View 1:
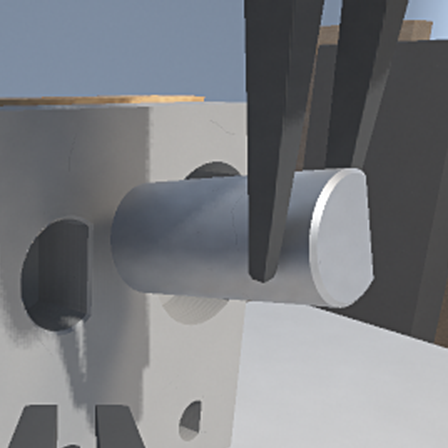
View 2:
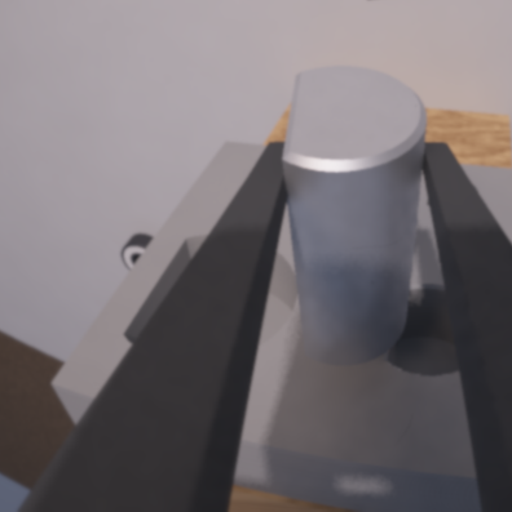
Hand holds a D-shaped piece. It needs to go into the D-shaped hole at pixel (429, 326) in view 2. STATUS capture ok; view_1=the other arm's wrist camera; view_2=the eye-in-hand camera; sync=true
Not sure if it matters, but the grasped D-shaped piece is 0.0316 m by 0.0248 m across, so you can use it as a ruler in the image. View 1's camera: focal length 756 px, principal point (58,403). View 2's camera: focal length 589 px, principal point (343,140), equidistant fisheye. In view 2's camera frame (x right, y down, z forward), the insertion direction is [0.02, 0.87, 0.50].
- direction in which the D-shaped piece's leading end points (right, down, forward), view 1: [-0.64, -0.17, 0.75]
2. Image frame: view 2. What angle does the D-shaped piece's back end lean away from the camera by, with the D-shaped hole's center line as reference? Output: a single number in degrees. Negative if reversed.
-9
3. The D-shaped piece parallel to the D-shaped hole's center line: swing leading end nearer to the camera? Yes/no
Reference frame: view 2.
yes
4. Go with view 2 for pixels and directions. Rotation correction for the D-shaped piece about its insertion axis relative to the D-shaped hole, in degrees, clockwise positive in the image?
+11
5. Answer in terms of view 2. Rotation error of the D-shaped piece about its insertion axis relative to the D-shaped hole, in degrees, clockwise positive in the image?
-11
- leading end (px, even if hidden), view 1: (146,238)
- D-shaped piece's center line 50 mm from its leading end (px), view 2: (340,168)
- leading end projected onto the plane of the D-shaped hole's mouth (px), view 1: (118,233)
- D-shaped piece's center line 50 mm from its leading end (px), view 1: (297,238)
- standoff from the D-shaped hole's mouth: 11.2 mm
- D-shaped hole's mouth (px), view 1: (66,276)
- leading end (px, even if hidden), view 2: (343,315)
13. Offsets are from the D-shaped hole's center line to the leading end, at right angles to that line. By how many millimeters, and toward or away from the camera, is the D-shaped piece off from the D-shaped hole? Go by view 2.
7.2 mm toward the camera.
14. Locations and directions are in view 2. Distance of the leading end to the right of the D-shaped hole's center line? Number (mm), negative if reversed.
-22.7
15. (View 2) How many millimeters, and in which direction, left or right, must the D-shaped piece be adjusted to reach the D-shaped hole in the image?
22.7 mm, right
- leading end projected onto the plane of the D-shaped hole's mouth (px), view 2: (344,343)
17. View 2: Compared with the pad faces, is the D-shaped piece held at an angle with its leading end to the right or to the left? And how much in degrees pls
0°
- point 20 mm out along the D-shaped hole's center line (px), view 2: (435,274)
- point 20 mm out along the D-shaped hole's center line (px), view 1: (116,290)
